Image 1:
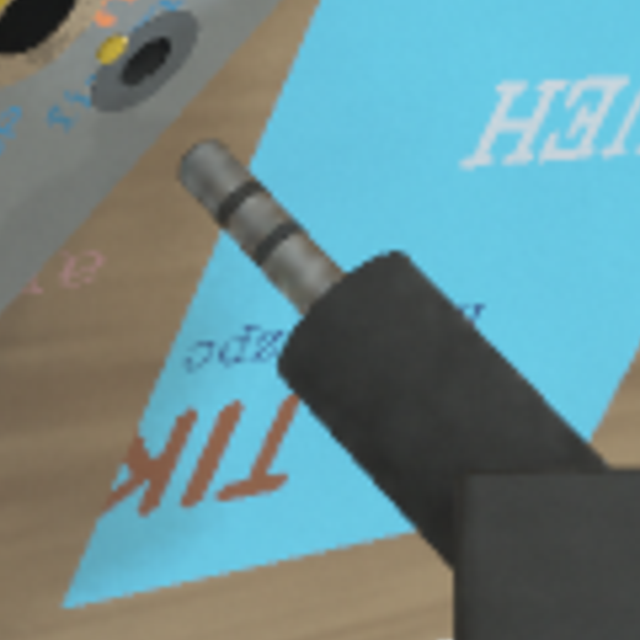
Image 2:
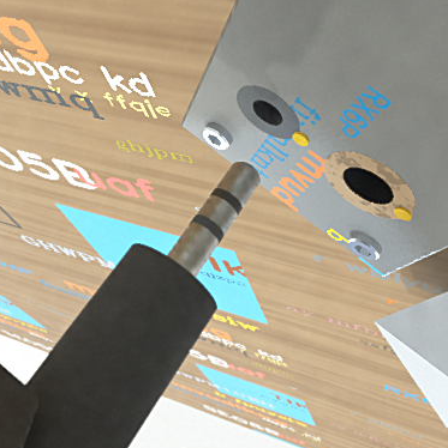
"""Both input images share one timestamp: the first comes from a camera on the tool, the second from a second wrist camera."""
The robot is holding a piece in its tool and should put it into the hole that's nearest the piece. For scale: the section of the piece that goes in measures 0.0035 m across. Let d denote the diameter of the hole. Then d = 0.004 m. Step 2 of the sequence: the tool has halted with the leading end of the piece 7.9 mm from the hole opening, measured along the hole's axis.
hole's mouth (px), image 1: (145, 61)
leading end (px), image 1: (195, 155)
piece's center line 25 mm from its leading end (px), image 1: (471, 454)
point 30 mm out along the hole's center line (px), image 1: (463, 403)
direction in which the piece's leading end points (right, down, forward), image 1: [-0.66, -0.61, 0.44]
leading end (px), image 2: (248, 169)
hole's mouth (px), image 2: (267, 112)
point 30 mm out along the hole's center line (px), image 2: (99, 338)
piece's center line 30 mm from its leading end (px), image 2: (60, 438)
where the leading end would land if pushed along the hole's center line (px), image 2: (285, 118)
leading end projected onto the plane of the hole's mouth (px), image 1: (116, 70)
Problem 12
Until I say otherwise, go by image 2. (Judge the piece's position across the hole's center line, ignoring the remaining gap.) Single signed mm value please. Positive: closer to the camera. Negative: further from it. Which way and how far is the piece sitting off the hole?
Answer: 1.2
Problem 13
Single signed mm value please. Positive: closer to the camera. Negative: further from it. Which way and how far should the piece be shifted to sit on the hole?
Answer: -1.2
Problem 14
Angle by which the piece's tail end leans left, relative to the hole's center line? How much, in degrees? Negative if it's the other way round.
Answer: -1
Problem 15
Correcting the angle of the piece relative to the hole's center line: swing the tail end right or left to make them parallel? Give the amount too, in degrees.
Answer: left, 1°
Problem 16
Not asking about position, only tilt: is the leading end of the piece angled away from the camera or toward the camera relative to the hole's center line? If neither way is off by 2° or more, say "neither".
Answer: neither
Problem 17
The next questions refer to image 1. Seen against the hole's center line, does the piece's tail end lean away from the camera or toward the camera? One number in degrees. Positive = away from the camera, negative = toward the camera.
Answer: -1
